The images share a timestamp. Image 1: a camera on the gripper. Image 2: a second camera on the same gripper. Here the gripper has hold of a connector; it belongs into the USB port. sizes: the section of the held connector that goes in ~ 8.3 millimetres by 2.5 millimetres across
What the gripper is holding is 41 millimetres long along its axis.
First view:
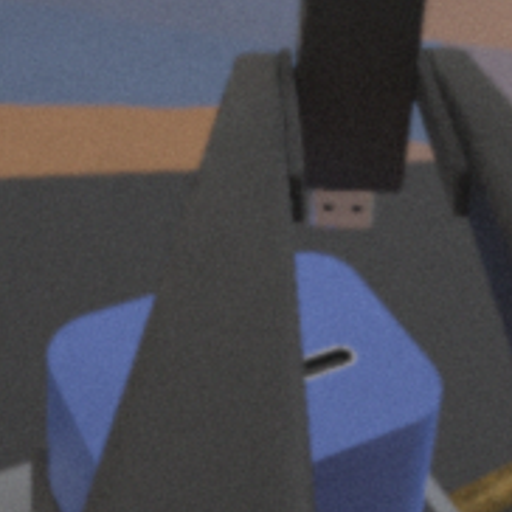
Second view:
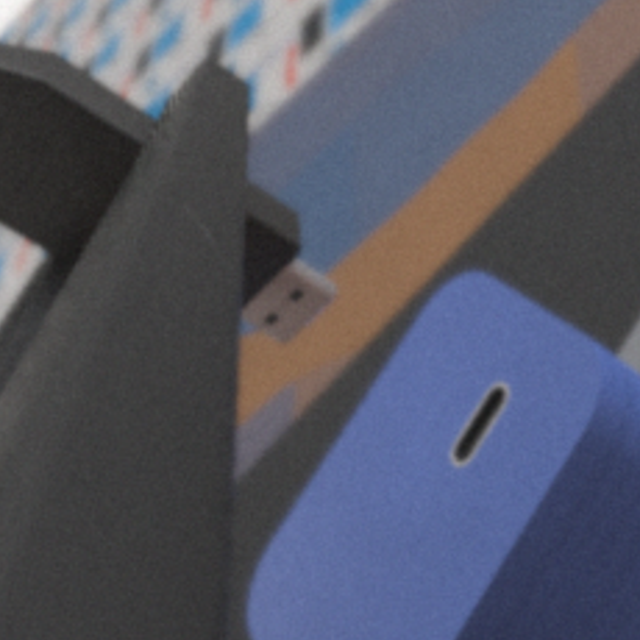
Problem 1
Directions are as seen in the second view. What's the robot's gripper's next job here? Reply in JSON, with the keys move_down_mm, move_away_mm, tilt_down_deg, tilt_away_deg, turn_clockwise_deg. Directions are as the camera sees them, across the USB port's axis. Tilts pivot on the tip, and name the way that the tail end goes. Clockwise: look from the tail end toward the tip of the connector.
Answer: {"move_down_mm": 0.1, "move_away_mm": 0.1, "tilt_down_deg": 0, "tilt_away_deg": 0, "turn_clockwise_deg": -26}
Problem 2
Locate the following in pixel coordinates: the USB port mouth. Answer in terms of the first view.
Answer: [323, 362]
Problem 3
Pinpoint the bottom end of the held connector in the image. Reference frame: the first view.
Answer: [339, 222]
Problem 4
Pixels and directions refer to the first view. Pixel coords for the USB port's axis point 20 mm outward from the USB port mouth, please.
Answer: [335, 246]
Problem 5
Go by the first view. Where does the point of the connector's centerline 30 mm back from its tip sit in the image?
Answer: [360, 20]
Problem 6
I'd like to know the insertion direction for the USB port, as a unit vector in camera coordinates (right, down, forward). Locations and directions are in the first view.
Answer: [-0.08, 0.91, 0.42]
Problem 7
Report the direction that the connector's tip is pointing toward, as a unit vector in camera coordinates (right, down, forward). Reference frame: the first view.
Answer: [-0.07, 0.91, 0.42]
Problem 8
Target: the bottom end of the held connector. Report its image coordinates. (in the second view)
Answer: [309, 314]
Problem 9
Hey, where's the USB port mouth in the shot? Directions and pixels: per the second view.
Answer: [480, 424]
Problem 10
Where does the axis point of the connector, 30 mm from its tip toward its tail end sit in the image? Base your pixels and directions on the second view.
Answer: [50, 153]
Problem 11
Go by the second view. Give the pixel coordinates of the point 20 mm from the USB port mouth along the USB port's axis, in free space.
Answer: [337, 334]
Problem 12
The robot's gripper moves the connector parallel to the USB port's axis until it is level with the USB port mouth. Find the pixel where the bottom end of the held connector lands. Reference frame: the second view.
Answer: [481, 423]
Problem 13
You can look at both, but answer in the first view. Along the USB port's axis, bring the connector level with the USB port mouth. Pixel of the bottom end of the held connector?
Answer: [324, 362]
